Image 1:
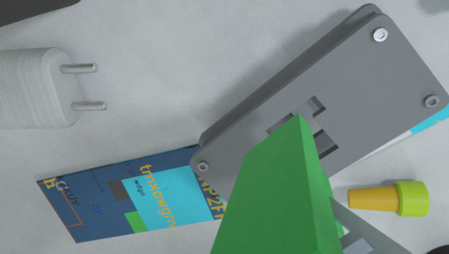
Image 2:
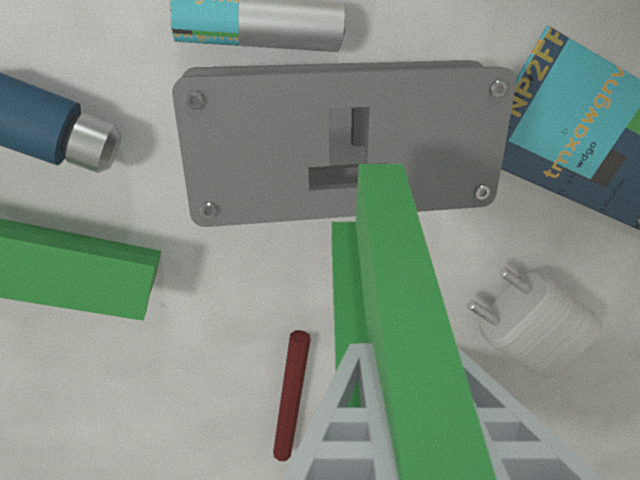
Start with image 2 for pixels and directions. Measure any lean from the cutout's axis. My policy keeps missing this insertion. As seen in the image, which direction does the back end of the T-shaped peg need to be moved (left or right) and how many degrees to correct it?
Right, 9 degrees

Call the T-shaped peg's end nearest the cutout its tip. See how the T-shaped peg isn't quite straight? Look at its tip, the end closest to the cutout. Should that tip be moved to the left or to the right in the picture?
Left

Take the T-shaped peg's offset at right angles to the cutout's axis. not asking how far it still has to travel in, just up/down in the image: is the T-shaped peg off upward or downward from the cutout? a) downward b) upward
a

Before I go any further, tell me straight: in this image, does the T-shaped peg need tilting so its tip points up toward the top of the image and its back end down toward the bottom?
No

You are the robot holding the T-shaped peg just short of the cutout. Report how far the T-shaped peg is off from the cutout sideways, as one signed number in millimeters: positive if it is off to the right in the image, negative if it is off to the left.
+2 mm

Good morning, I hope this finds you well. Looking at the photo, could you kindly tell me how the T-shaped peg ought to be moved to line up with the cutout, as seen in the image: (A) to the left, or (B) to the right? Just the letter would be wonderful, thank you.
A

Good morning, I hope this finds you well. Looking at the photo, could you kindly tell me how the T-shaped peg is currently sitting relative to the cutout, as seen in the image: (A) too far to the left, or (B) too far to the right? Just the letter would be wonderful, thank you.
B
